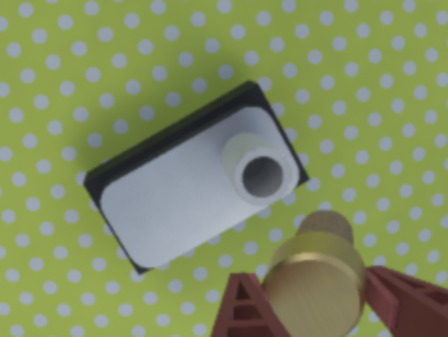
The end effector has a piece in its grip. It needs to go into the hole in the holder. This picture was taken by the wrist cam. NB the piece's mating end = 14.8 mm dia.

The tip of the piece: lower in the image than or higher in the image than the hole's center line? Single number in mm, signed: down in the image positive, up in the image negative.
-3.6
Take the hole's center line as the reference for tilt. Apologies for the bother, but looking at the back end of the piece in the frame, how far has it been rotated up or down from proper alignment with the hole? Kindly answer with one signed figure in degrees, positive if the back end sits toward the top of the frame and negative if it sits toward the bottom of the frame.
-5°
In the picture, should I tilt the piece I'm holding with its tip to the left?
Yes
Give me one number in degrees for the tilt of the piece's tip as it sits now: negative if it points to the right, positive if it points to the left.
-20°
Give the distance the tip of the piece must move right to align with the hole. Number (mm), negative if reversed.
-0.1
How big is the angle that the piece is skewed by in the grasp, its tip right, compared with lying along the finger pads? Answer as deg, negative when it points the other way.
20
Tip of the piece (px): (325, 235)
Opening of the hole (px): (262, 177)
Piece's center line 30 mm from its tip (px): (313, 293)
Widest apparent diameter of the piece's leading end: 56 px
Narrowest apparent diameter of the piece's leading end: 52 px
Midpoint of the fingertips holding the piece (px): (306, 282)
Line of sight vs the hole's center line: 17°
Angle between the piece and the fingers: 20°
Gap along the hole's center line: 81.6 mm
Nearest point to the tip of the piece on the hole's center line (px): (324, 250)
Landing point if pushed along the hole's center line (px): (263, 167)
